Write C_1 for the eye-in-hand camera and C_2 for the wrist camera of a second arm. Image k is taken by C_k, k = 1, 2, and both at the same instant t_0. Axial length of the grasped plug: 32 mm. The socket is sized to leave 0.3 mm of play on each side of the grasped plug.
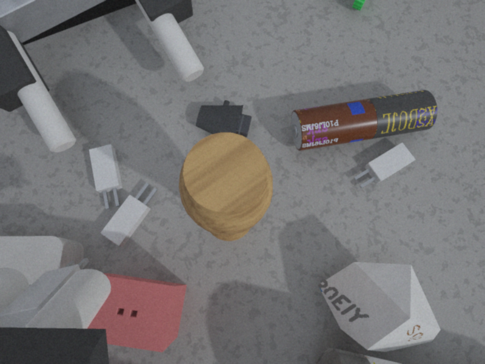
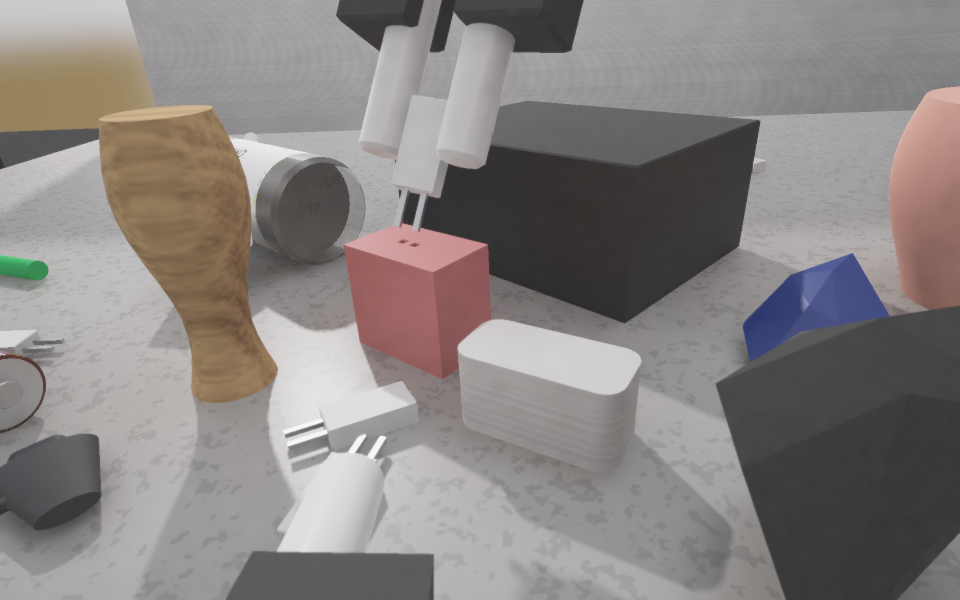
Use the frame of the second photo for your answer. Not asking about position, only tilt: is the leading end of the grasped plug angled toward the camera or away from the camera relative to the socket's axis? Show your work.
If it were straight, the grasped plug would be seen about 71° from end-on
It's seen about 94° from end-on
Its tail end leans 94 - 71 = 23° away from the camera, so its leading end points toward the camera
Answer: toward
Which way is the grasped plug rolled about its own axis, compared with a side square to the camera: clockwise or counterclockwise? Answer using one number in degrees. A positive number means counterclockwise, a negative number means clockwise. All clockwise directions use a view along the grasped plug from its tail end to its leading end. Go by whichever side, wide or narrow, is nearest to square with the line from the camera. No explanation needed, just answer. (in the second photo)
-23
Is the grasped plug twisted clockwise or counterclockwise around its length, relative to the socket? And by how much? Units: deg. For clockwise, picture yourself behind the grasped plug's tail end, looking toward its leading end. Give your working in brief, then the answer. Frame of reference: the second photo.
Across its leading end, its midline runs from [394, 226] to [418, 231]
Matched to the socket, that would run from [397, 227] to [416, 230]
So it's rolled about 22° counterclockwise
Answer: counterclockwise, 22 degrees
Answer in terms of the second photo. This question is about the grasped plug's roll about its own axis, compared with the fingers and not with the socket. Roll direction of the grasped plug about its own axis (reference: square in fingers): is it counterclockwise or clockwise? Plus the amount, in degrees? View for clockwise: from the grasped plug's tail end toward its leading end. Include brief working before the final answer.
Across its leading end, its midline runs from [394, 226] to [418, 231]
Square in the fingers, that would run from [396, 226] to [417, 230]
So it's rolled about 15° counterclockwise
Answer: counterclockwise, 15 degrees
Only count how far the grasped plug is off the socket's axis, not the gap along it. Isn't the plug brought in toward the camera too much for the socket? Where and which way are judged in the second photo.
Yes
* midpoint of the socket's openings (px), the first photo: [126, 312]
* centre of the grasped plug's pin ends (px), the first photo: [79, 261]
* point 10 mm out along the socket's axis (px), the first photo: [118, 315]
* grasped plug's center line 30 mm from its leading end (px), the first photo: [27, 315]
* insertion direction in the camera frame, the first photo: [-0.02, 0.27, 0.96]
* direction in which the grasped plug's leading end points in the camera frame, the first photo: [0.00, -0.25, 0.97]
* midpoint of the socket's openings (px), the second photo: [409, 243]
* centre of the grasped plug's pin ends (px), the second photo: [406, 228]
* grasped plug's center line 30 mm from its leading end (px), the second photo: [434, 111]
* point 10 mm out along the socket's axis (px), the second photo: [405, 210]
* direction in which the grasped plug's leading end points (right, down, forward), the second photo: [-0.24, 0.97, 0.02]
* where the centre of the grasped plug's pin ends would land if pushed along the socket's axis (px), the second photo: [411, 274]
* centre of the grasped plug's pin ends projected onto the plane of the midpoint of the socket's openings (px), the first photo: [93, 263]
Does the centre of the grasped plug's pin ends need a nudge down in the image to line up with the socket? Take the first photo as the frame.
yes
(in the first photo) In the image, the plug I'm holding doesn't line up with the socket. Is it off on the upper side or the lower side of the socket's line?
upper
